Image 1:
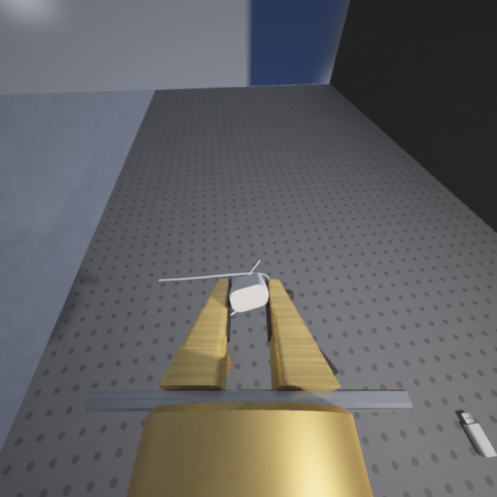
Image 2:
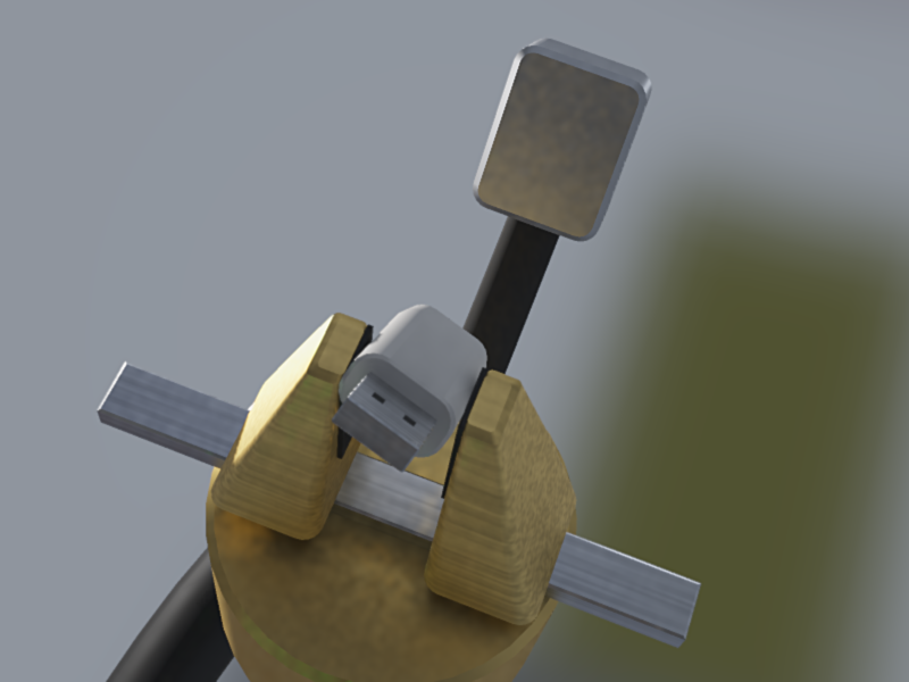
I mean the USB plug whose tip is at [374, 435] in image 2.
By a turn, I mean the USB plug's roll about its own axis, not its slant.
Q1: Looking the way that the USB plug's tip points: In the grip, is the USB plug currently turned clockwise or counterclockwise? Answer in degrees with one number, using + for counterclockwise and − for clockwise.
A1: +17
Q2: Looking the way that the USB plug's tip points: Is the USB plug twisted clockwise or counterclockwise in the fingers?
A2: counterclockwise
